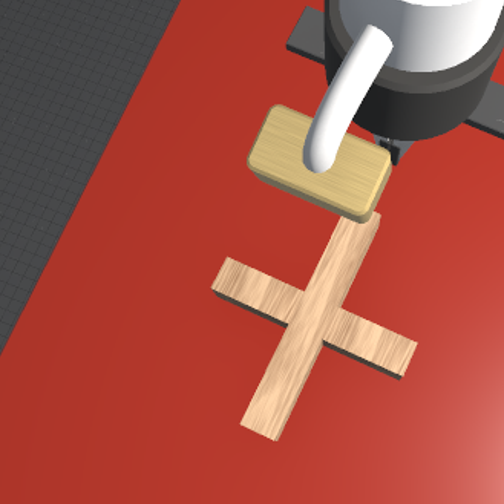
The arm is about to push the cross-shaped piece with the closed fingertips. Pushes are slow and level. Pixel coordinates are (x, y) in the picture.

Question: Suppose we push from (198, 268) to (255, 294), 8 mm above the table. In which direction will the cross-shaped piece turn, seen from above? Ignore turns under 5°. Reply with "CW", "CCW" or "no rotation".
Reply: no rotation
